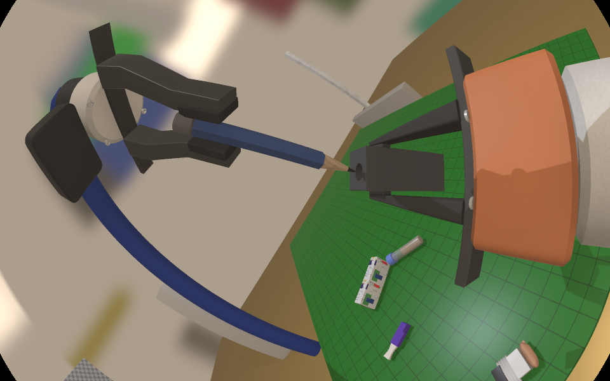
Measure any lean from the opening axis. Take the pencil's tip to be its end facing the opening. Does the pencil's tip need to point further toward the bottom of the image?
No

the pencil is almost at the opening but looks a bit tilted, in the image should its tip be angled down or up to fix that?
its tip should be angled up.

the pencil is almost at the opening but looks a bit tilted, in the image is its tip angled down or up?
its tip is angled down.

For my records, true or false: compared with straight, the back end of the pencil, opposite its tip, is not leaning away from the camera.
True

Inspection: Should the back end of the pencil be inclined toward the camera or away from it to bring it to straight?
The back end should be inclined 14° away from the camera.
